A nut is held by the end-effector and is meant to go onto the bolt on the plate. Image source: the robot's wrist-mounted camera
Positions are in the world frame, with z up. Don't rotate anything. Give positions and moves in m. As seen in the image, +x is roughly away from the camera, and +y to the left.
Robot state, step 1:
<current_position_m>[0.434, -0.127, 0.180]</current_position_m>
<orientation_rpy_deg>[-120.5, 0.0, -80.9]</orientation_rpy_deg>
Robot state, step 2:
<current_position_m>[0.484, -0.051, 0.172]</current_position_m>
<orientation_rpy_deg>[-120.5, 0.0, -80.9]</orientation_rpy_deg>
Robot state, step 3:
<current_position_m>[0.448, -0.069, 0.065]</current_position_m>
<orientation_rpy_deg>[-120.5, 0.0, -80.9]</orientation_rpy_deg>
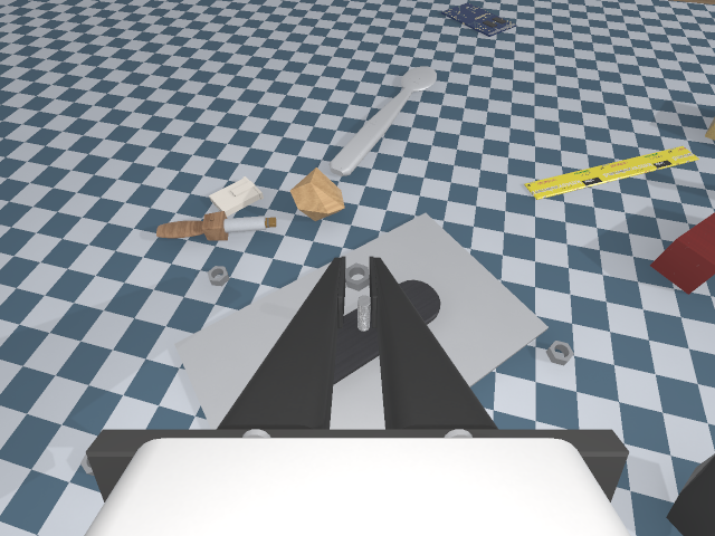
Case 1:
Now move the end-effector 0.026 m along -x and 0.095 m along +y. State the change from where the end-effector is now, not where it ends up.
[-0.026, 0.095, 0.000]
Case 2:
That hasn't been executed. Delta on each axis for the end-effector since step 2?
[-0.036, -0.018, -0.107]
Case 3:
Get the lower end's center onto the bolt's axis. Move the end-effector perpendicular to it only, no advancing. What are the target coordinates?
[0.445, -0.072, 0.065]
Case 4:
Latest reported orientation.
[-120.5, 0.0, -80.9]
